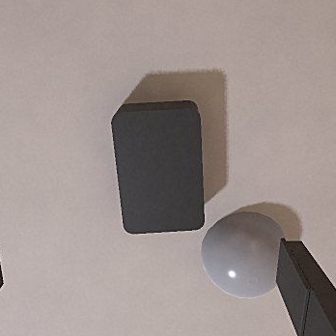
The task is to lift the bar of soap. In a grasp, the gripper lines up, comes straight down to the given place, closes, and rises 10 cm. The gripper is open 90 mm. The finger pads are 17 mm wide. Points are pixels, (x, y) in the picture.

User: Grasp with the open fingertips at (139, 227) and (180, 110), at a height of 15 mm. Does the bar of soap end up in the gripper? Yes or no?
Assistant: No
